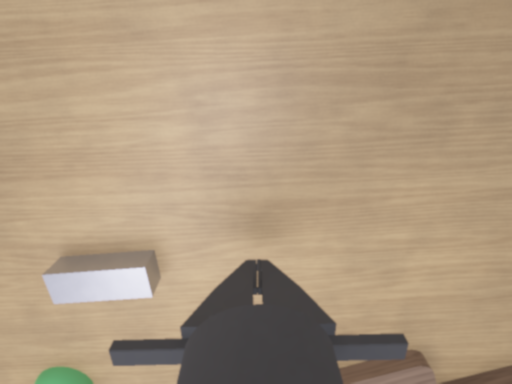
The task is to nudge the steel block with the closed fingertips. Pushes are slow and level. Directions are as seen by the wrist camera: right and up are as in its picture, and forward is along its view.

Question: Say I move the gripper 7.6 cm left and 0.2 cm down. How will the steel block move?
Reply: It slides, and turns counterclockwise by about 10° (seen from above).

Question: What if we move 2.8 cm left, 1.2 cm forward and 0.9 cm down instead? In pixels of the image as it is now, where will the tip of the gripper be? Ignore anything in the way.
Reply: (213, 270)

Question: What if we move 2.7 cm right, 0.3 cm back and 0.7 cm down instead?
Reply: (301, 274)

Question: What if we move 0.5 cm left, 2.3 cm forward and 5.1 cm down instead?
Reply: (249, 328)
